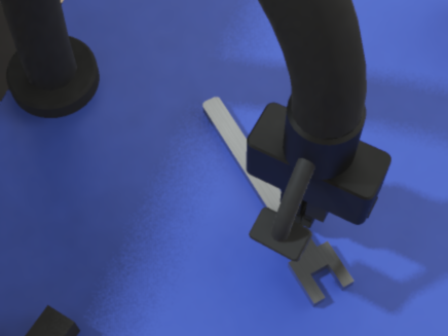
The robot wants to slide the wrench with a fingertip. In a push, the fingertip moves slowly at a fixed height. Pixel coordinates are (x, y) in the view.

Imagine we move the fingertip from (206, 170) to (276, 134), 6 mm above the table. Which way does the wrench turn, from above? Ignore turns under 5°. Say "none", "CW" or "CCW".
CW
